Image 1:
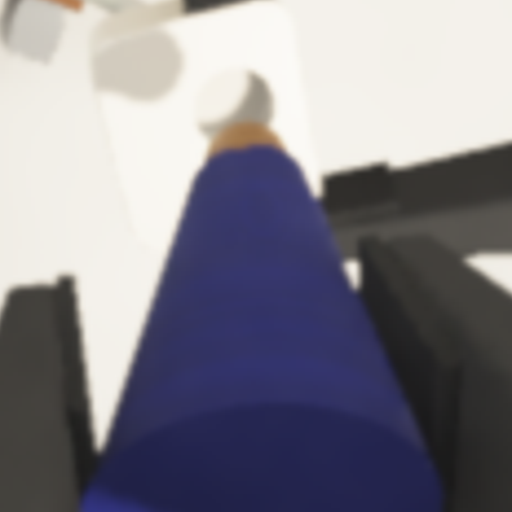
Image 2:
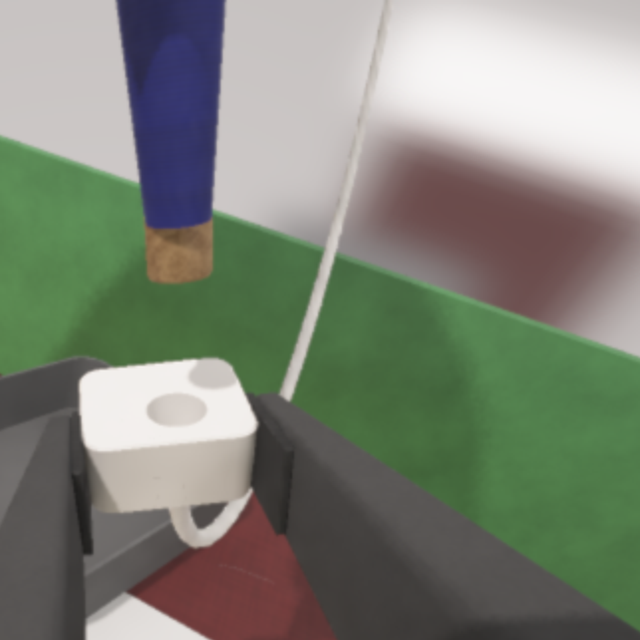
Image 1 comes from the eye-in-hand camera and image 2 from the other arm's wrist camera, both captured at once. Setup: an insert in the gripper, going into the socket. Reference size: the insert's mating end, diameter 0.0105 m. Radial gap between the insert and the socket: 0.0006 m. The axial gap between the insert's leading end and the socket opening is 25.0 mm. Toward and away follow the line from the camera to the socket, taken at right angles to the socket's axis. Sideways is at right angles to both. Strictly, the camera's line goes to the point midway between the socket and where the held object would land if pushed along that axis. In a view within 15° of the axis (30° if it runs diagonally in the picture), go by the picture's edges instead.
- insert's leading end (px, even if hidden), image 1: (246, 161)
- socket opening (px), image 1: (234, 109)
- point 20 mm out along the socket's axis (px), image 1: (255, 152)
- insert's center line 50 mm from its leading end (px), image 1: (252, 363)
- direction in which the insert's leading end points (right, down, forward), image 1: [0.10, -0.55, 0.83]
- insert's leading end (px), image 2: (179, 275)
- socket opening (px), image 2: (176, 409)
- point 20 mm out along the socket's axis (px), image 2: (176, 309)
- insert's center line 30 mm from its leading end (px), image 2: (171, 41)
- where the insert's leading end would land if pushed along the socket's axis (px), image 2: (179, 404)
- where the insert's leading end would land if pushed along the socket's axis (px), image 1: (221, 106)
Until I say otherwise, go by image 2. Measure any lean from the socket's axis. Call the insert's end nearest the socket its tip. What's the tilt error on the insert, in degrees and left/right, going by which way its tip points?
2° right
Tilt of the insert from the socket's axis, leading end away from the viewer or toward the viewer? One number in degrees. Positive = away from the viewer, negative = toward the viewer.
-7
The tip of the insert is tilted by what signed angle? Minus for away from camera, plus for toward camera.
+7°
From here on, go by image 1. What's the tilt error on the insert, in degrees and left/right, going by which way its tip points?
8° right
